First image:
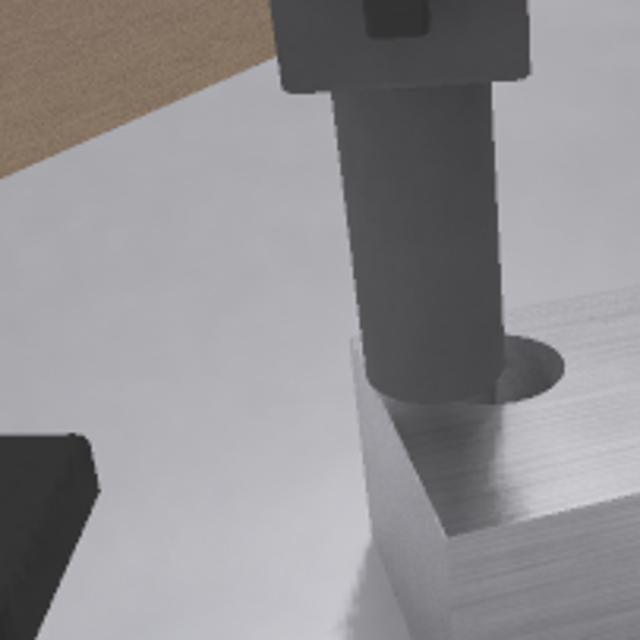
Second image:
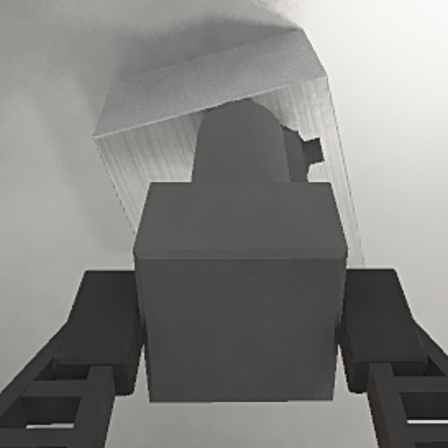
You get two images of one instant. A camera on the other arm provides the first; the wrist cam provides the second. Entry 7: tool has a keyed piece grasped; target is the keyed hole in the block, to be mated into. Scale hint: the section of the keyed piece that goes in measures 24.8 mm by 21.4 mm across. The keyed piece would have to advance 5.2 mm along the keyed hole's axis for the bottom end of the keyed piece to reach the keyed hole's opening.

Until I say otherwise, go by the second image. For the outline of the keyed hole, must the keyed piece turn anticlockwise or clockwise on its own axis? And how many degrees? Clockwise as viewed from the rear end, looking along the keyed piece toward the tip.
15 degrees anticlockwise

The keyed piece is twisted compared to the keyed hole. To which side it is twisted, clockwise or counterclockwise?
Clockwise

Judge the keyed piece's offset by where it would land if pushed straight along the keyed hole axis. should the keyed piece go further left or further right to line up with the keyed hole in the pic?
further right

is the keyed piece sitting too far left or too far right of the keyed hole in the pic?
too far left

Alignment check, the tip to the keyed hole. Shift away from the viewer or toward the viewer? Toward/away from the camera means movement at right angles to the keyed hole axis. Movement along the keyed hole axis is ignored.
away

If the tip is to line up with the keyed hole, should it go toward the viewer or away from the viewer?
away

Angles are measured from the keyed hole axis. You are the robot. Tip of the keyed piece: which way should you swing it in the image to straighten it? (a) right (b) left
b

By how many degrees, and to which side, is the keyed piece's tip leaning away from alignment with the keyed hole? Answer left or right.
3 degrees, right
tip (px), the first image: (435, 364)
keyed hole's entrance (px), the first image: (493, 367)
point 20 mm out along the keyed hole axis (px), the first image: (487, 254)
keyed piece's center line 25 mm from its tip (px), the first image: (422, 217)
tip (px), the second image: (240, 141)
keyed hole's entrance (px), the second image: (266, 163)
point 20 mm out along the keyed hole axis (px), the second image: (274, 201)
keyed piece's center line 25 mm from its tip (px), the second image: (240, 189)
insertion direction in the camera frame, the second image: [-0.08, -0.52, 0.85]
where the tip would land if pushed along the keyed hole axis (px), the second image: (239, 132)
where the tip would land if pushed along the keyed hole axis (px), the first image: (437, 394)

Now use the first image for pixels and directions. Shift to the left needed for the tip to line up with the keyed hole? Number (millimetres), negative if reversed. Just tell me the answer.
-9.0
